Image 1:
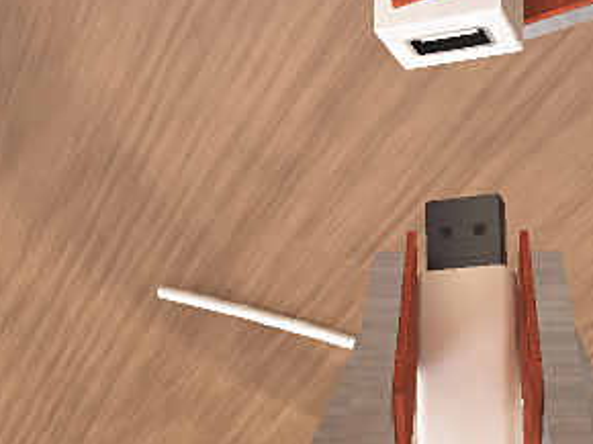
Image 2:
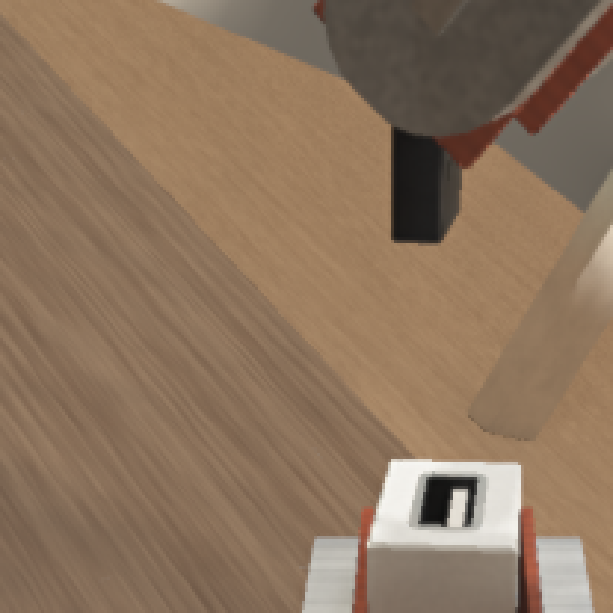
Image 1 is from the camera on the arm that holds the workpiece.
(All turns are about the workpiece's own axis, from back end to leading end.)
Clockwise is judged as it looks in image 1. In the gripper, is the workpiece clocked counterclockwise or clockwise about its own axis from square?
Counterclockwise
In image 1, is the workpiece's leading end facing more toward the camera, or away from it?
Away
